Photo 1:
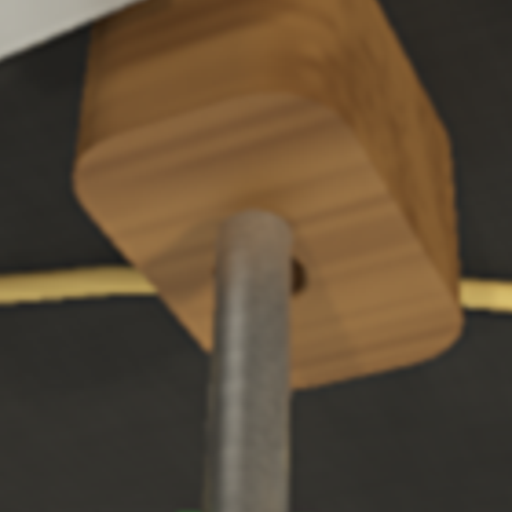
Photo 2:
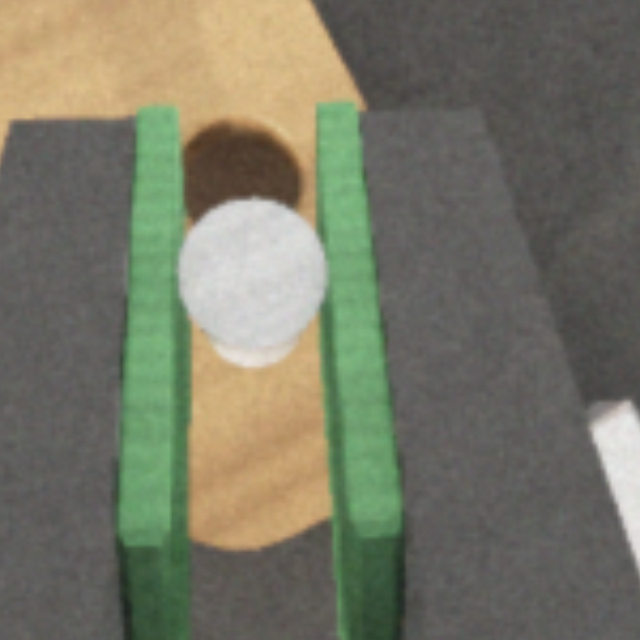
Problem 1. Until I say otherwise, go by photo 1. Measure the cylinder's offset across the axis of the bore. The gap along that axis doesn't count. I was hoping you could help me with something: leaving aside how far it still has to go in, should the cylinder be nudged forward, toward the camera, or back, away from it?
back

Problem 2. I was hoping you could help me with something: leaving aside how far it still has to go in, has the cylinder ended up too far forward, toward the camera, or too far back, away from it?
forward

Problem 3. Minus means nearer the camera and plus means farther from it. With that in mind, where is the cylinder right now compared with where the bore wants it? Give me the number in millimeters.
-11 mm

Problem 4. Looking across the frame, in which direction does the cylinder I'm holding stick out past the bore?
To the left.

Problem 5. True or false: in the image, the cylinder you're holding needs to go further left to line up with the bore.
False
